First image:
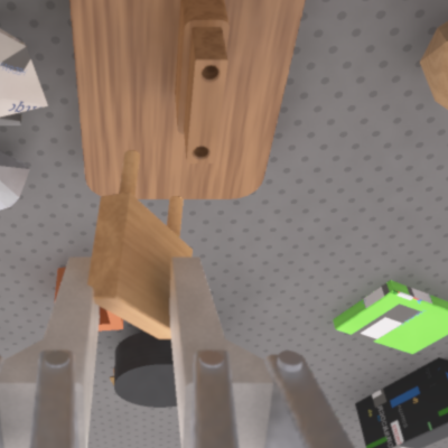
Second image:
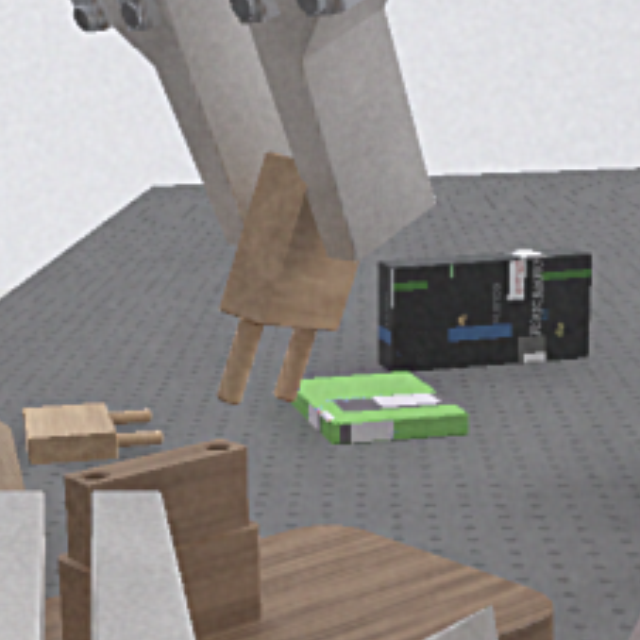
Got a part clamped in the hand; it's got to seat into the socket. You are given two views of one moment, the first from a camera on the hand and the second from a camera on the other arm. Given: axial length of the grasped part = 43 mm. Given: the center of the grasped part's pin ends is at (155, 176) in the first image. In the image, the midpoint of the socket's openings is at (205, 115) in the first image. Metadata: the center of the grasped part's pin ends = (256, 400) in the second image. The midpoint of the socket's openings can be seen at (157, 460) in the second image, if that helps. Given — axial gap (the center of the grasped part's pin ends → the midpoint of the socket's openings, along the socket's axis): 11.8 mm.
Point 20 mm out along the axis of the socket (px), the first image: (211, 164)
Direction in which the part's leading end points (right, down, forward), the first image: [0.12, -0.92, 0.38]
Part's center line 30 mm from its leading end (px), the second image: (306, 240)
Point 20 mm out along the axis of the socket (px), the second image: (153, 356)
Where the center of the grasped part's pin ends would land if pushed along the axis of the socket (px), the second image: (258, 463)
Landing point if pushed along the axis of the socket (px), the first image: (155, 149)

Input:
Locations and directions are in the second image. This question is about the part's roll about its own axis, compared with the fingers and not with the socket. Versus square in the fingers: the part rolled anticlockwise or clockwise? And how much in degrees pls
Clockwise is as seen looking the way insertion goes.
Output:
Anticlockwise, 29 degrees

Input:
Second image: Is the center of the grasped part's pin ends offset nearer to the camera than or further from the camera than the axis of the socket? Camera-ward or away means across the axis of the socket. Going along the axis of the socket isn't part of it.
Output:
Nearer

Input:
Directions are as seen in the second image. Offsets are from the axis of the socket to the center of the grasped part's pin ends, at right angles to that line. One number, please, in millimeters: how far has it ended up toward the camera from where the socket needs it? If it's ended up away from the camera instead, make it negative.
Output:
+3.5 mm

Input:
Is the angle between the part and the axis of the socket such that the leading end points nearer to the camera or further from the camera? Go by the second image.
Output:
Nearer

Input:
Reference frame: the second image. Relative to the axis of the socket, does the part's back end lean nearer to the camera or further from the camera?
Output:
Further

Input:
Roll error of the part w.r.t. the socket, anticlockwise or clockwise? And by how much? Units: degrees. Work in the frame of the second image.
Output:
Anticlockwise, 28 degrees

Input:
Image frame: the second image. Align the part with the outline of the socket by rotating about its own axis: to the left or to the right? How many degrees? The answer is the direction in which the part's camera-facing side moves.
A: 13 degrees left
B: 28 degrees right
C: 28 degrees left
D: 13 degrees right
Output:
C

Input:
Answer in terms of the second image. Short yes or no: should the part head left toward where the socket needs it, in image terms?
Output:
Yes

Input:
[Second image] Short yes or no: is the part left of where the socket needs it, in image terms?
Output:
No

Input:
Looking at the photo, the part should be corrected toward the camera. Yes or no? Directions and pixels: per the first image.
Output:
Yes

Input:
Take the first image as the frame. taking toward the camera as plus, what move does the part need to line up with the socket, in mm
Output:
+10.9 mm
